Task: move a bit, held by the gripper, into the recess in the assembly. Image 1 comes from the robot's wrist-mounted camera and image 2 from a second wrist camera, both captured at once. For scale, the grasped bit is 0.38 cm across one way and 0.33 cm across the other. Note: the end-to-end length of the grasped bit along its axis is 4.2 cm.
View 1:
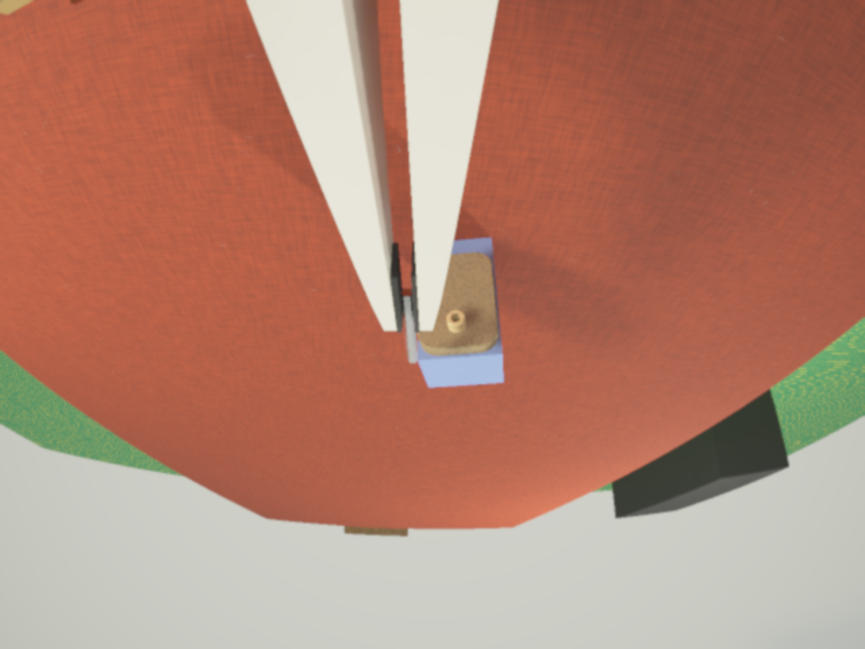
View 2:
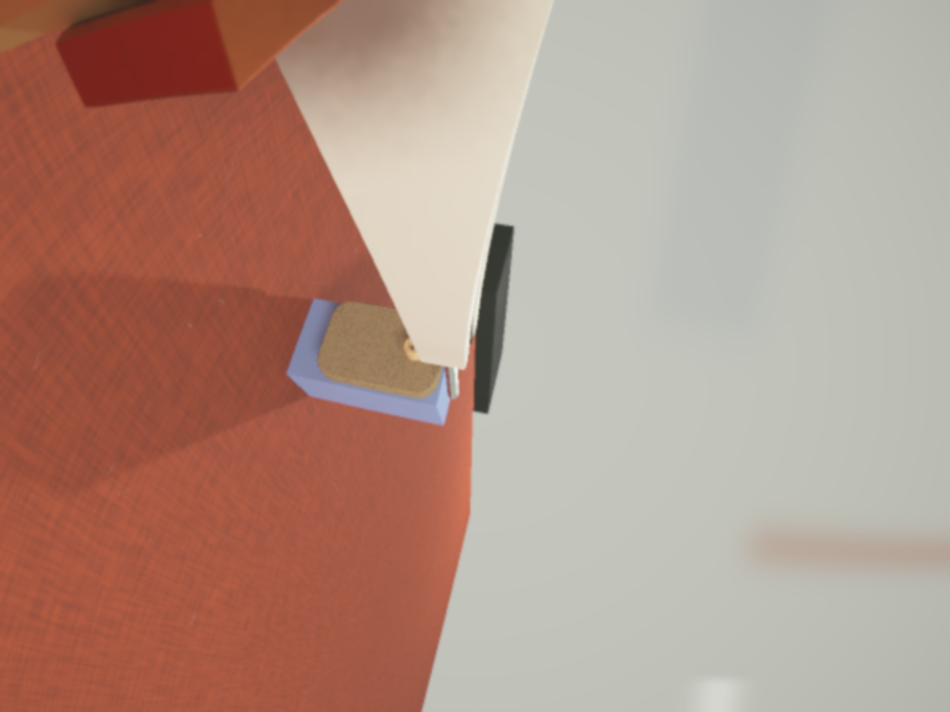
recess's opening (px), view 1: [455, 317]
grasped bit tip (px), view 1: [412, 359]
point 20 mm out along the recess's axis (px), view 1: [449, 287]
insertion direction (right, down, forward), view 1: [0.15, 0.51, 0.85]
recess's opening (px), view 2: [413, 345]
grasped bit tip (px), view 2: [453, 394]
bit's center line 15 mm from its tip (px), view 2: [451, 372]
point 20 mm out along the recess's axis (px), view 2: [404, 319]
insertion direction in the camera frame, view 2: [0.03, 0.38, 0.92]
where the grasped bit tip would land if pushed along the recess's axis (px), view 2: [453, 397]
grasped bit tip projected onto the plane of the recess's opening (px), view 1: [414, 362]

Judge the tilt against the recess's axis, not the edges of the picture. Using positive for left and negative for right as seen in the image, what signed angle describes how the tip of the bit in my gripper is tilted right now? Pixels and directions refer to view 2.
4.4°

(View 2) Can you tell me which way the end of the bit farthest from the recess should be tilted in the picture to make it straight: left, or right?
Left

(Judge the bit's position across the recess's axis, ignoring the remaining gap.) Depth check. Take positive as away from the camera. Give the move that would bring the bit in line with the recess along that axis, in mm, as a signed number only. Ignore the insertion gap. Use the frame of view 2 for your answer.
+23.0

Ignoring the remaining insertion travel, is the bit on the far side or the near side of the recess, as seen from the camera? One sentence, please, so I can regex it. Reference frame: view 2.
It is on the near side.

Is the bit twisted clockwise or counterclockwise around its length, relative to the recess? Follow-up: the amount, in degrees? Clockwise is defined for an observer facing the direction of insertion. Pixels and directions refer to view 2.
Can't tell exactly from this view: somewhere between 25.0° clockwise and 8.0° counterclockwise. I'd look again from closer, or from another side.

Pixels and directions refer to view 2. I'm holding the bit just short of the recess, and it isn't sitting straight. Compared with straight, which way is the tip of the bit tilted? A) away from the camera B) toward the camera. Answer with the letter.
B

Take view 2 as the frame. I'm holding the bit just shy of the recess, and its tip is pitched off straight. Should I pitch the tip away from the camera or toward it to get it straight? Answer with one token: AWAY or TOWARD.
AWAY
